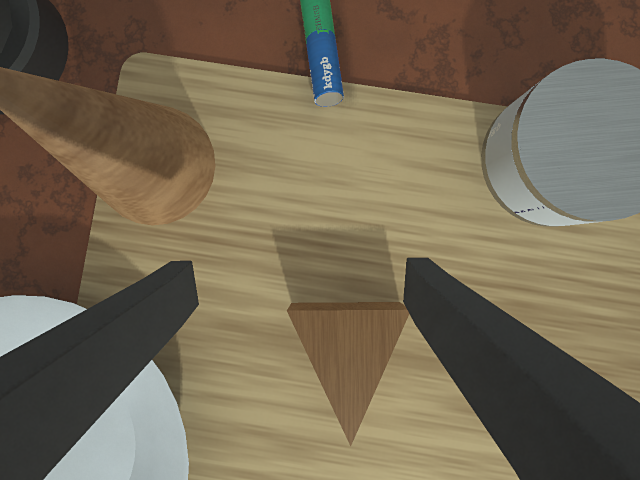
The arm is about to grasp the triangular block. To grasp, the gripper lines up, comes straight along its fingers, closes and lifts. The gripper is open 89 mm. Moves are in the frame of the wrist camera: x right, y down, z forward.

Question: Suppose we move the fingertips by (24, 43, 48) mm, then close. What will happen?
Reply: It's held firmly, and lifts cleanly.

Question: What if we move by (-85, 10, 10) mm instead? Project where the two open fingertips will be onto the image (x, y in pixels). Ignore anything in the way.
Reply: (19, 302) and (212, 300)

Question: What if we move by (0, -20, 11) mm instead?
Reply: (205, 237) and (398, 234)
